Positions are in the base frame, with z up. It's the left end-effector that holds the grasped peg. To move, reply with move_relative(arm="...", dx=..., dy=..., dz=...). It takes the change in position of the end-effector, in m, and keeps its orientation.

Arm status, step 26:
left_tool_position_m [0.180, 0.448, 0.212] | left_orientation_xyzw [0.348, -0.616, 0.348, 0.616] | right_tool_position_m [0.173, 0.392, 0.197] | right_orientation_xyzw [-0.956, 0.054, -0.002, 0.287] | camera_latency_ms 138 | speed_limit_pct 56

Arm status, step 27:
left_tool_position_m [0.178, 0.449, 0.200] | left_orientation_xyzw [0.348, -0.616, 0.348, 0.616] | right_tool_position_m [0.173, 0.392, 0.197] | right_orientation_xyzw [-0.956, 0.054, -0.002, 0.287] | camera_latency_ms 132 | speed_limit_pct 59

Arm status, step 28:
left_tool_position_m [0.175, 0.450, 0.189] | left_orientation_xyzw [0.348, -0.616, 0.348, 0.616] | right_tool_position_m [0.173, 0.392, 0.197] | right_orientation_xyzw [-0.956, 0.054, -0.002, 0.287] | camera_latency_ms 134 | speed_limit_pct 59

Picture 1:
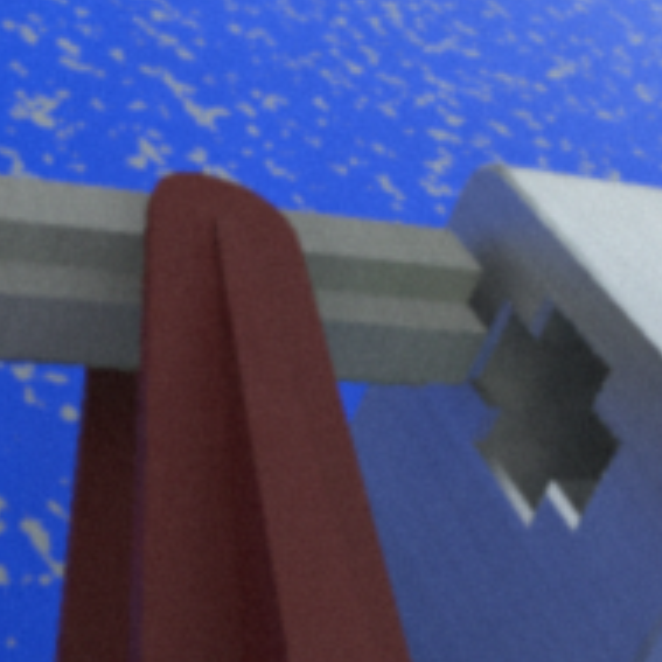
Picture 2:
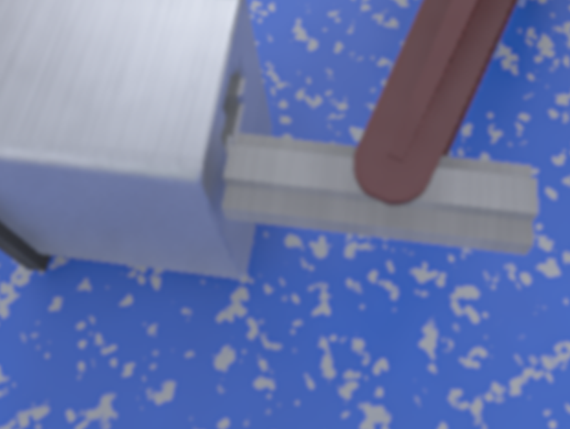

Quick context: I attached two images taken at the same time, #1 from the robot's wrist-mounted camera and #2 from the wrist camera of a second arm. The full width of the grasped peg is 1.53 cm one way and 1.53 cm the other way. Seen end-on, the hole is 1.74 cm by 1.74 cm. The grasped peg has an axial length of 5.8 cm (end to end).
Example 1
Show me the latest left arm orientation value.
[0.348, -0.616, 0.348, 0.616]
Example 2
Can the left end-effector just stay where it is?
move_relative(arm="left", dx=0.000, dy=0.000, dz=0.000)
